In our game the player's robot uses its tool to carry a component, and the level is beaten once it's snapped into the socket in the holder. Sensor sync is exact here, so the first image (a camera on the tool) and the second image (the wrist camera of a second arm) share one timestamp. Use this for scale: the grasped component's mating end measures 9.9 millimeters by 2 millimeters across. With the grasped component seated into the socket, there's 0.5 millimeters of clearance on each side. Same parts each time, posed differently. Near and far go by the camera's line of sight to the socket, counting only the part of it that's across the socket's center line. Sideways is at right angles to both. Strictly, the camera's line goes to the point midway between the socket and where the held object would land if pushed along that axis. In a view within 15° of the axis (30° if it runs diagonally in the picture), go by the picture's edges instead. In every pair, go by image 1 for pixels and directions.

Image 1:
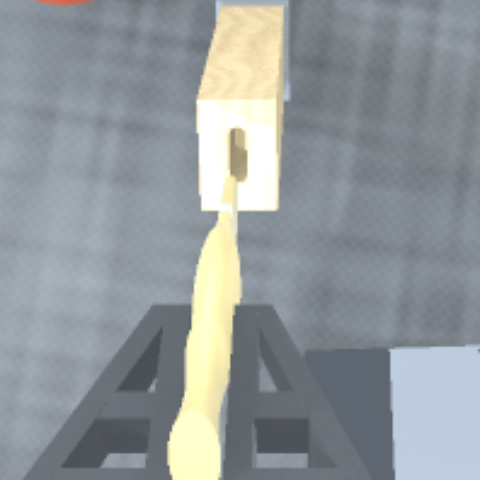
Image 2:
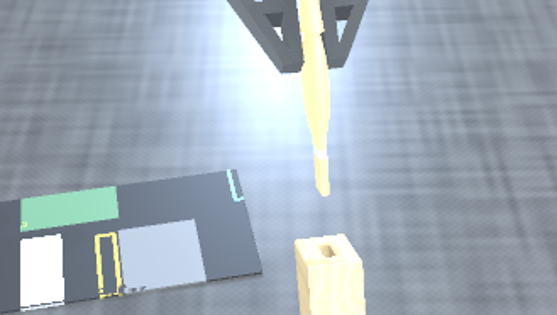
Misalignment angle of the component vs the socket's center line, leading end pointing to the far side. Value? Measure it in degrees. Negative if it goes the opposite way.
0.0
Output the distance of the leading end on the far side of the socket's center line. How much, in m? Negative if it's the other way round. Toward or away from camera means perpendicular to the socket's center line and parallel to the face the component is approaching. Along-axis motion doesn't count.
0.0000
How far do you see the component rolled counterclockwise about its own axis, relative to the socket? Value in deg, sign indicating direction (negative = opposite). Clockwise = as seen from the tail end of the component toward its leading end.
0.0
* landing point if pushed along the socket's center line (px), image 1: (237, 156)
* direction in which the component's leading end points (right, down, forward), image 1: [0.00, -0.33, 0.95]
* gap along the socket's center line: 0.0157 m

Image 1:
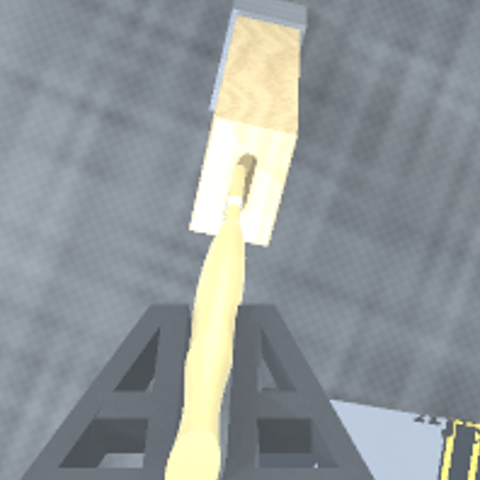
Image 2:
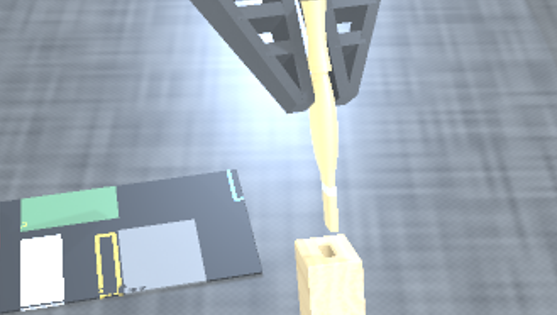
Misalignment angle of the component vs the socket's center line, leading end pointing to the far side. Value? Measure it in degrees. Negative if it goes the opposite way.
-4.2
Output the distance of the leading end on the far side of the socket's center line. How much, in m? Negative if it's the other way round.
-0.0025
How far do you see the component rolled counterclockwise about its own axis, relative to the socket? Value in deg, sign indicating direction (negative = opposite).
+0.6
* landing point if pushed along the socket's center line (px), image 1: (237, 170)
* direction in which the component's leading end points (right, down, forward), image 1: [0.02, -0.39, 0.92]
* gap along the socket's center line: 0.0064 m

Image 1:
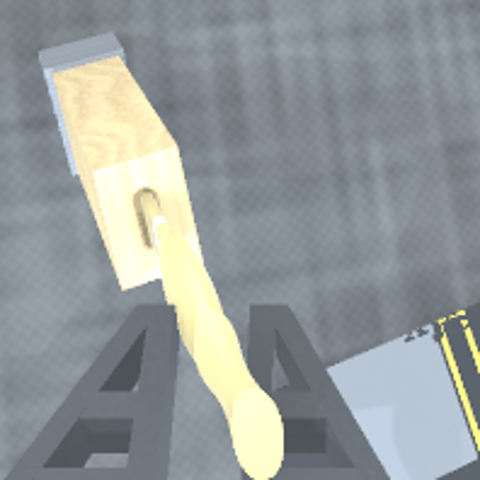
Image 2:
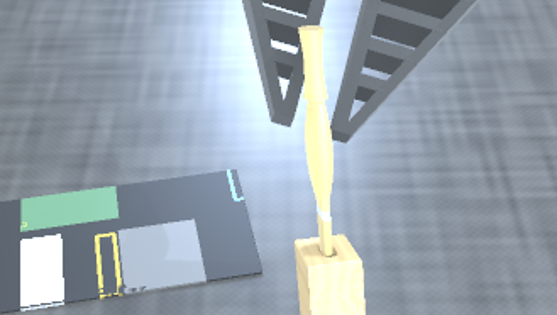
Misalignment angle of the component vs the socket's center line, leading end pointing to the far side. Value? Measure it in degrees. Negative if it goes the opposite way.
-0.1
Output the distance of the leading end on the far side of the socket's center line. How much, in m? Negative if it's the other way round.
-0.0002
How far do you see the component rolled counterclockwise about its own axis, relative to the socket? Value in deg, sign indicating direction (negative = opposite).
0.0
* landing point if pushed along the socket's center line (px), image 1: (151, 218)
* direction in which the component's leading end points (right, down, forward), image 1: [-0.35, -0.25, 0.90]
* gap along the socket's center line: 0.0002 m

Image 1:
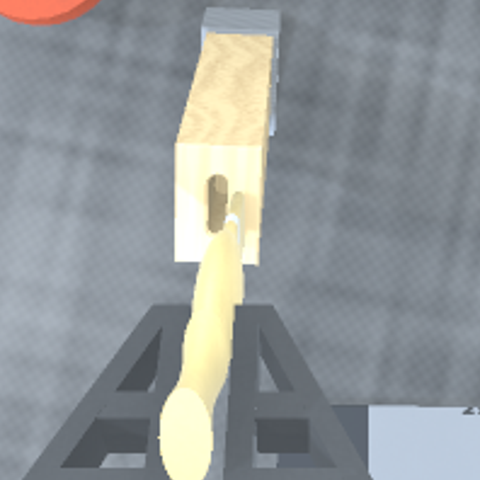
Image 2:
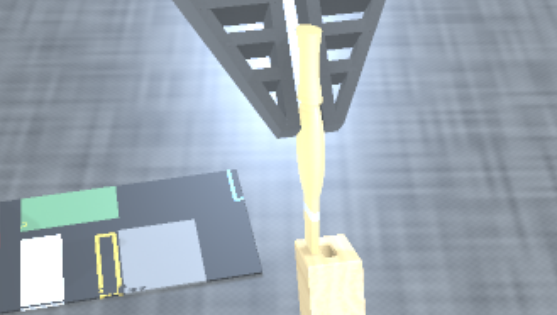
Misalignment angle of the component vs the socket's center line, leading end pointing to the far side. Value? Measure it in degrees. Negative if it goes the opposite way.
+5.2
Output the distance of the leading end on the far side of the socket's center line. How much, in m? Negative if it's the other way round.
+0.0013
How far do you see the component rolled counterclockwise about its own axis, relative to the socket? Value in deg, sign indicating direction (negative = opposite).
+2.9
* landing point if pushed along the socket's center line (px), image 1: (239, 216)
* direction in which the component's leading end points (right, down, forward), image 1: [0.04, -0.23, 0.97]
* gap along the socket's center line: 0.0006 m

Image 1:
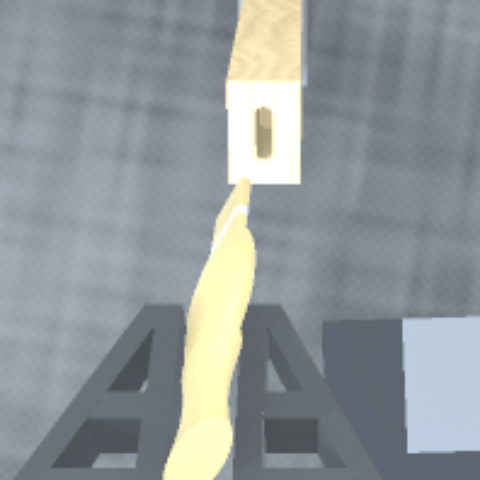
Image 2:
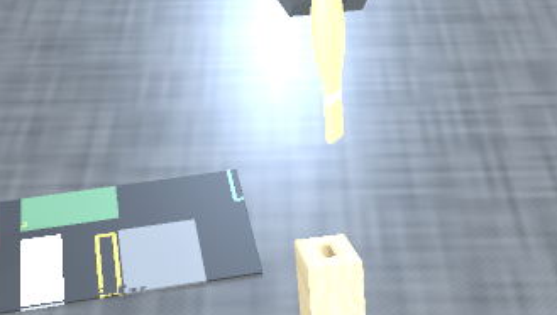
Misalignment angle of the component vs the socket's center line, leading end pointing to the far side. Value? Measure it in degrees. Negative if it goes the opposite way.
-0.2
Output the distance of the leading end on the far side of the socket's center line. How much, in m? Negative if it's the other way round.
-0.0019
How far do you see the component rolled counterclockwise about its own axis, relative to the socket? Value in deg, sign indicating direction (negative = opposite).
-28.5
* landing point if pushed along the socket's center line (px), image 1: (244, 123)
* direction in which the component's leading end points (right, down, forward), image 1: [0.00, -0.33, 0.94]
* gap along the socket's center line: 0.0291 m
